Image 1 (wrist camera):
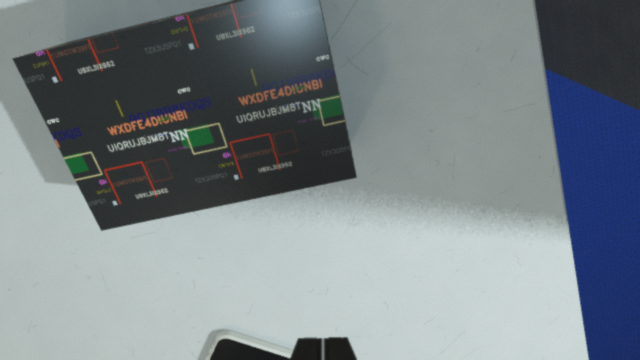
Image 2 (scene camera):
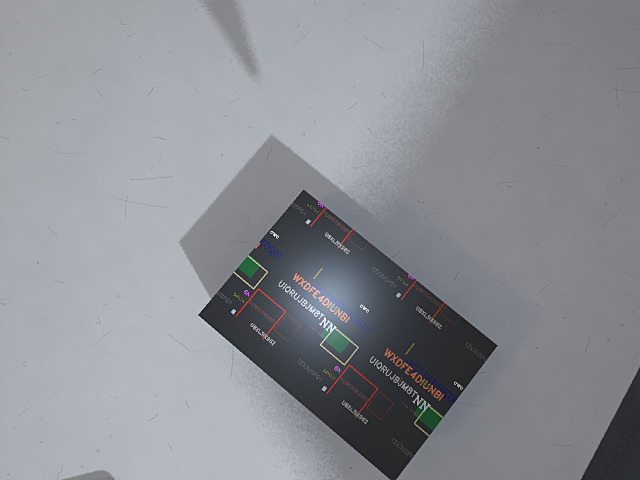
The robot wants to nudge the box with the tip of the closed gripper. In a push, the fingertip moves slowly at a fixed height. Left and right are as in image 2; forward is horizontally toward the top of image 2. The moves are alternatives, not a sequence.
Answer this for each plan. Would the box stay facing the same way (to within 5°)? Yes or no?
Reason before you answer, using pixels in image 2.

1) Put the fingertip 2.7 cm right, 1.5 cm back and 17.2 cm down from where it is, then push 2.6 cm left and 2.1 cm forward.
Center of mass: (344, 326)
Path: (464, 428) to (421, 392)
Looking along the push, its line passes 0.1 cm left of the center of mass.
That leaves almost no lever to turn it.
Answer: Yes

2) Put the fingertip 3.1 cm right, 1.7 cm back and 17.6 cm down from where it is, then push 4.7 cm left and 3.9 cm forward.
Center of mass: (344, 326)
Path: (468, 430) to (391, 366)
The line of the push goes through the center of mass.
That leaves almost no lever to turn it.
Answer: Yes
